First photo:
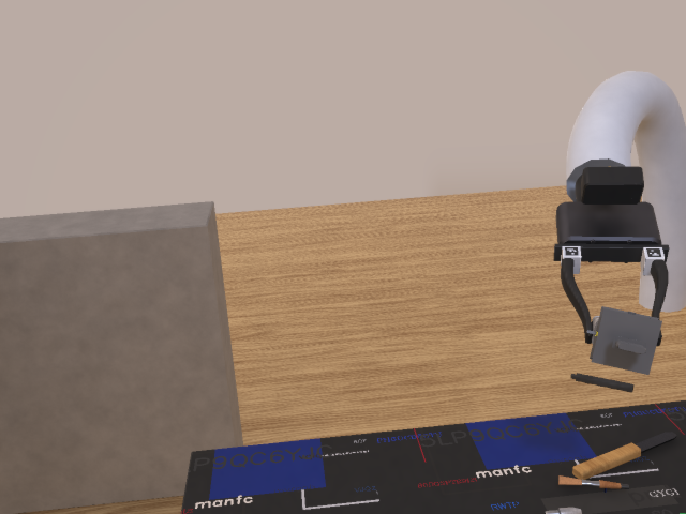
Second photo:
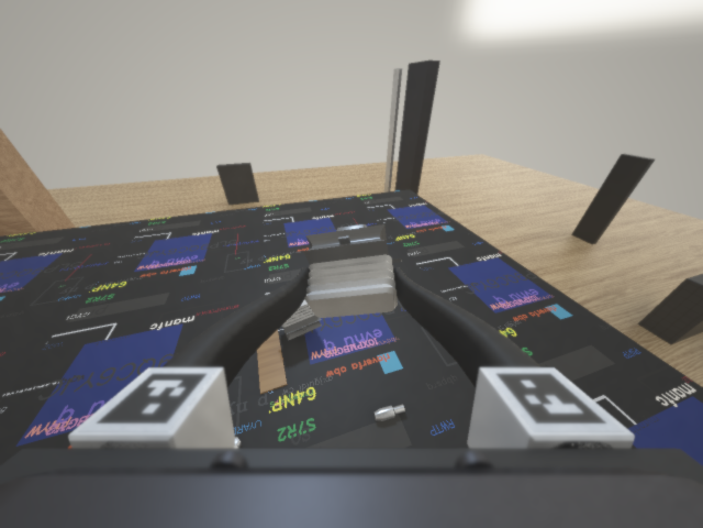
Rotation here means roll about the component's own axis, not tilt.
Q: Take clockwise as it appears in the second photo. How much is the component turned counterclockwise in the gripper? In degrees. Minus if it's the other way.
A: 11

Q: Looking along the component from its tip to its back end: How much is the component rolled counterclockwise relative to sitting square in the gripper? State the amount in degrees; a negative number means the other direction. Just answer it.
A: -11

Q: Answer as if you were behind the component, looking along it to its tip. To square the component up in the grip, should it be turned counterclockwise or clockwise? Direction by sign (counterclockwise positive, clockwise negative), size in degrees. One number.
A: -11
